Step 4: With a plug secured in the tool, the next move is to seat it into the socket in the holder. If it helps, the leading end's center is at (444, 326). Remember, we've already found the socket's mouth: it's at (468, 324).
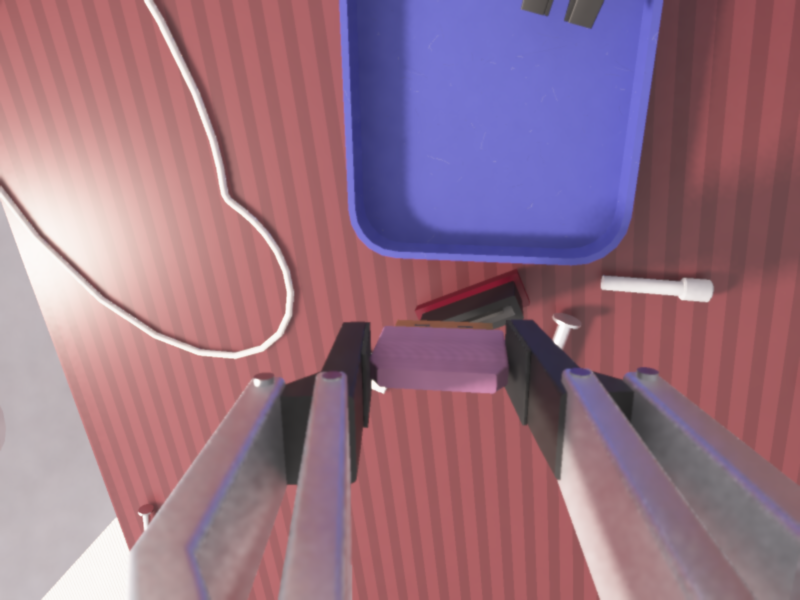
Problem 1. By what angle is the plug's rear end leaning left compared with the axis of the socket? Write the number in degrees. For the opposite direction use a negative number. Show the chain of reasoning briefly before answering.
Leading end at (444, 326)
30 mm back along its center line: (439, 360)
If it were straight, that would be at (434, 365)
The difference has a component of 3.6 px right
At about 3.26 px/mm, that's 3.6 / 3.26 = 1.1 mm
Its rear end leans asin(1.1 / 30) = 2° that way, so its leading end points left
Final answer: -2
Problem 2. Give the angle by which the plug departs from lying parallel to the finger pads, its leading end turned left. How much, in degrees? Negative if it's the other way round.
-8
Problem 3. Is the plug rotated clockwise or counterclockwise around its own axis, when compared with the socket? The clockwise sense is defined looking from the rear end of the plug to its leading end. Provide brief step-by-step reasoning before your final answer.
Across its leading end, its midline runs from (397, 324) to (492, 328)
Matched to the socket, that would run from (401, 342) to (488, 309)
So it's rolled about 24° clockwise
Final answer: clockwise
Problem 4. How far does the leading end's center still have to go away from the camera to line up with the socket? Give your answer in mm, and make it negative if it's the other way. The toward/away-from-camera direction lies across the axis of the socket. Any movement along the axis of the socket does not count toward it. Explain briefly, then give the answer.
Leading end at (444, 326), socket at (468, 324)
Gap along the axis ≈ 9.5 mm
Pushed straight in, it lands at (446, 316)
Its miss has a component of 4.0 px closer to the camera
Scale that way ≈ 2.44 px/mm
Offset = 4.0 / 2.44 = 1.6 mm
Final answer: 1.6
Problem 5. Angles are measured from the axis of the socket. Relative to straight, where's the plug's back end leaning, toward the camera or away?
It's leaning toward the camera.
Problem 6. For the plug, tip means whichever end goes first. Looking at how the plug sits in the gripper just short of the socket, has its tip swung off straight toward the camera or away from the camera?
Its tip has swung 4° away from the camera.
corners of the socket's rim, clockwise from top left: (424, 334), (510, 304), (514, 314), (429, 344)
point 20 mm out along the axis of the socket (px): (465, 348)
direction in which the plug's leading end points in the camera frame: [0.13, -0.30, 0.94]
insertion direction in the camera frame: [0.18, -0.35, 0.92]
